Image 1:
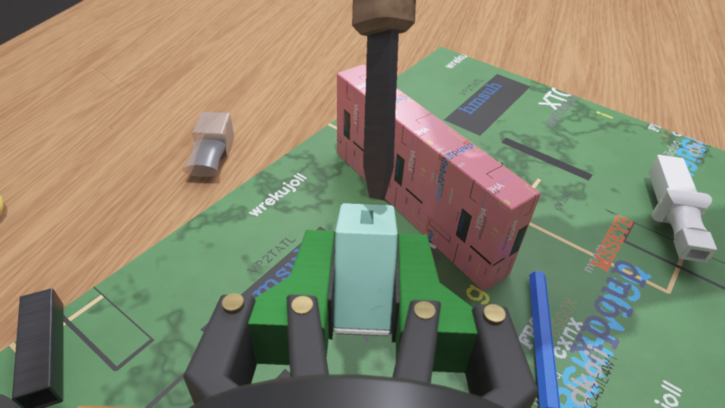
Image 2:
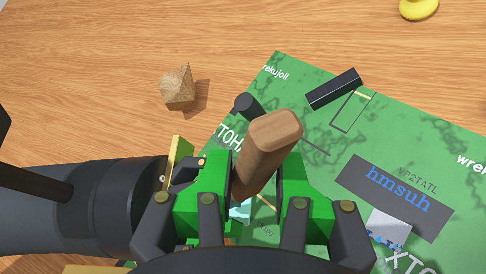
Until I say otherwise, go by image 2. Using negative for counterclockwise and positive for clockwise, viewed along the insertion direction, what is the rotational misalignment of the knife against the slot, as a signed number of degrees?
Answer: -34°
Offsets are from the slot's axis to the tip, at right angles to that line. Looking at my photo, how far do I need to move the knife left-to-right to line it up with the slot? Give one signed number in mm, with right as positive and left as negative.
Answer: -2 mm
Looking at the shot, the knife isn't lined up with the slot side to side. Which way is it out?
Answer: Right
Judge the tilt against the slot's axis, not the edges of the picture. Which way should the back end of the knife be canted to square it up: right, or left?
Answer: It should be canted left.
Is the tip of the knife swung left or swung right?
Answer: It's swung left.
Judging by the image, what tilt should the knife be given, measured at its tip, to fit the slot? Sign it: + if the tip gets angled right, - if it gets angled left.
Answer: 9°
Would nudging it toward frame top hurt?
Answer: No
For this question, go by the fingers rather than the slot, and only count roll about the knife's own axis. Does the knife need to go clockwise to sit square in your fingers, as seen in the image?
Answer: Yes
